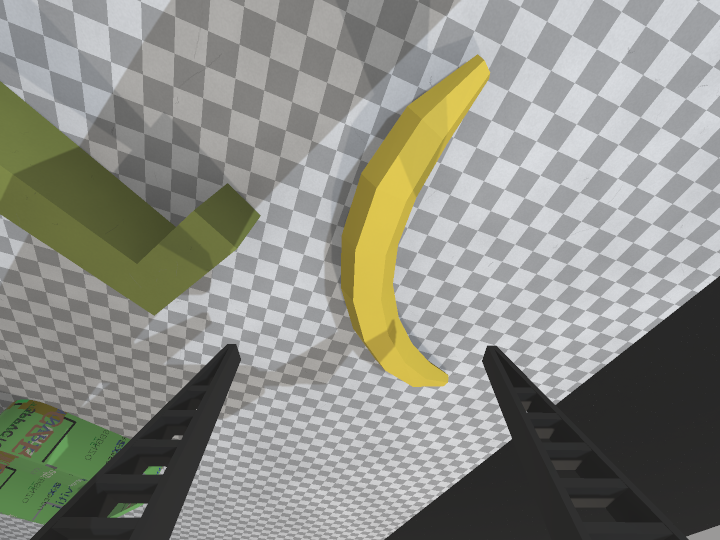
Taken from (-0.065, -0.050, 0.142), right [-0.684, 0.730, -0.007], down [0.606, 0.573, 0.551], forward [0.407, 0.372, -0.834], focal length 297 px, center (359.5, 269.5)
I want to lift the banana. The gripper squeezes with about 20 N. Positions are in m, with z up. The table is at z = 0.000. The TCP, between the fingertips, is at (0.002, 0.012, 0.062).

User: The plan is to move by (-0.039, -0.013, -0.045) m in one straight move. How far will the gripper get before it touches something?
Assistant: All the way
